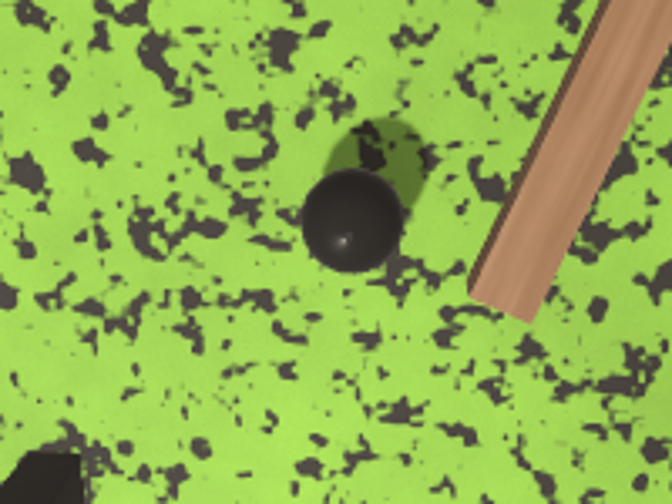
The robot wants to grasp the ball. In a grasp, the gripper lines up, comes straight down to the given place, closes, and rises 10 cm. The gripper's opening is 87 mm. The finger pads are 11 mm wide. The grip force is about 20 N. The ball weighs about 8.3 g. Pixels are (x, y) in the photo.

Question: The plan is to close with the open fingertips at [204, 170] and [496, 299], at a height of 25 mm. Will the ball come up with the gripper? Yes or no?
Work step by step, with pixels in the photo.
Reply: Way in: clear.
The fingers overlap it by 5 mm from their tips.
They meet a corner or a slope.
That's too steep for friction to hold.
Answer: No
